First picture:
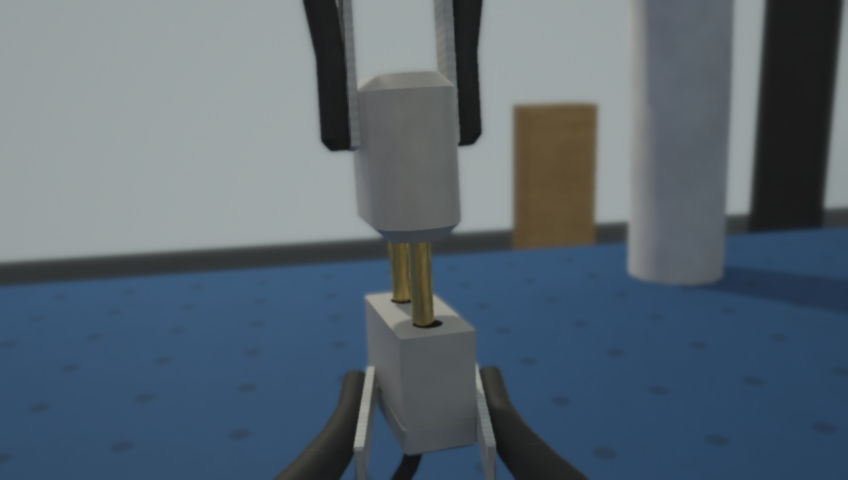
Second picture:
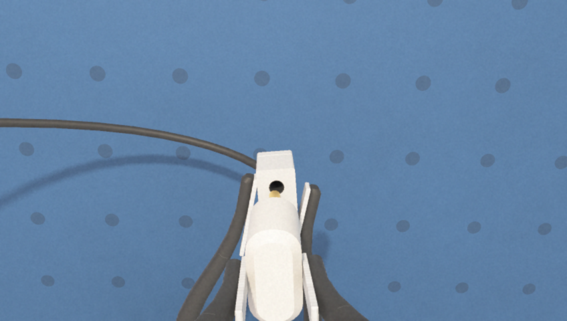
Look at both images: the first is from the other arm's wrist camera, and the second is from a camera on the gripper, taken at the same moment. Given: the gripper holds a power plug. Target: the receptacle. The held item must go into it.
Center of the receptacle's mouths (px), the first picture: [415, 311]
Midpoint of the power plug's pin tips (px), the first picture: [412, 310]
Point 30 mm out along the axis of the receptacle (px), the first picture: [409, 169]
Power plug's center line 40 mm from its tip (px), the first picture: [399, 115]
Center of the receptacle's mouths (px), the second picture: [278, 209]
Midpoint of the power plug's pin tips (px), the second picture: [275, 217]
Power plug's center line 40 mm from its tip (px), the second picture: [274, 270]
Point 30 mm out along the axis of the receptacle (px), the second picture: [280, 246]
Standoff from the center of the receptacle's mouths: 1 mm
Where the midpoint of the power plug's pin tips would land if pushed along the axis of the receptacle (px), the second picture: [275, 216]
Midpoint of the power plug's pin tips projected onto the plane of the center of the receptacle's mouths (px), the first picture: [412, 315]

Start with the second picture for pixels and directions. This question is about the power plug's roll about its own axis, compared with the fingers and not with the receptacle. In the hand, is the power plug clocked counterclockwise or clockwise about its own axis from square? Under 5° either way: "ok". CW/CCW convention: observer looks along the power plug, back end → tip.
ok

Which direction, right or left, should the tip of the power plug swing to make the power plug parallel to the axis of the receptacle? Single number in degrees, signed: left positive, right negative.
+1

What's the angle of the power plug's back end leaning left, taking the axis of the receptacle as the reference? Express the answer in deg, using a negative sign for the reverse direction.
+1

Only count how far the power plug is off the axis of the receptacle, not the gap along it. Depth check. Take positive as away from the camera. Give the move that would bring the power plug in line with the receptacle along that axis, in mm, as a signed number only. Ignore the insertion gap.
-3

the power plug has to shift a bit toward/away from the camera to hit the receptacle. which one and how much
toward, 3 mm

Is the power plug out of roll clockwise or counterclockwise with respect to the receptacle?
Clockwise

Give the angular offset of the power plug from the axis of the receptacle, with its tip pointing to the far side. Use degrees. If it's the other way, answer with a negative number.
0

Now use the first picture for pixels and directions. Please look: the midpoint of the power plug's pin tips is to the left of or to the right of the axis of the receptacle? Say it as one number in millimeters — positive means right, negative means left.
-1
